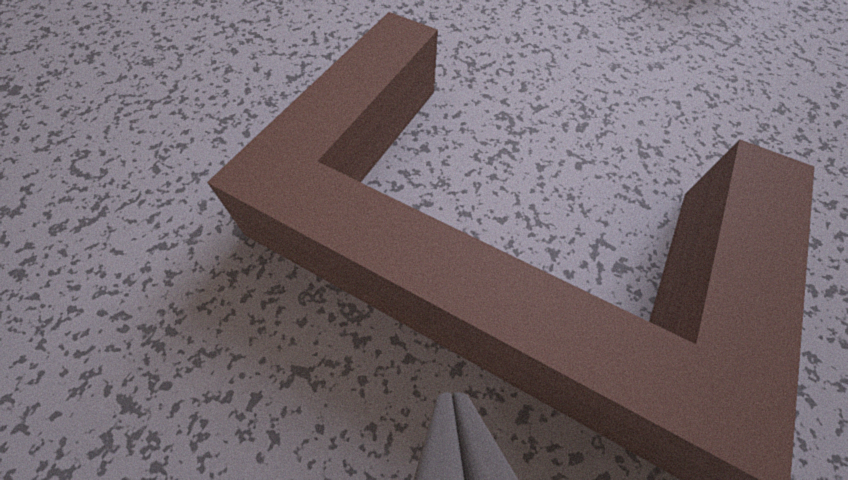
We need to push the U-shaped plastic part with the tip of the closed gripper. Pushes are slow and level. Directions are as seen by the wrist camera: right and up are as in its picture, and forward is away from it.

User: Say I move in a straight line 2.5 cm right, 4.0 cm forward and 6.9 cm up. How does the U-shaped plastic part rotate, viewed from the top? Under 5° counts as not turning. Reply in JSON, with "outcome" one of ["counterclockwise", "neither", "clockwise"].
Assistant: {"outcome": "neither"}

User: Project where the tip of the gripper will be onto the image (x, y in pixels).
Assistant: [514, 156]

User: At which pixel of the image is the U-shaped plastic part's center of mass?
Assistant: [495, 233]

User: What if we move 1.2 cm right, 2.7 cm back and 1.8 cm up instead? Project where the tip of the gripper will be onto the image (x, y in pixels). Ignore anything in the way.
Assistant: [529, 362]

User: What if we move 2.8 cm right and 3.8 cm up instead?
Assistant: [565, 247]

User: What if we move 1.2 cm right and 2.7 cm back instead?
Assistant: [530, 465]

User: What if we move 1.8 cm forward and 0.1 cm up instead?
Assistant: [447, 374]

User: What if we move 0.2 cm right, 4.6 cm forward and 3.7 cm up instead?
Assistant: [448, 248]
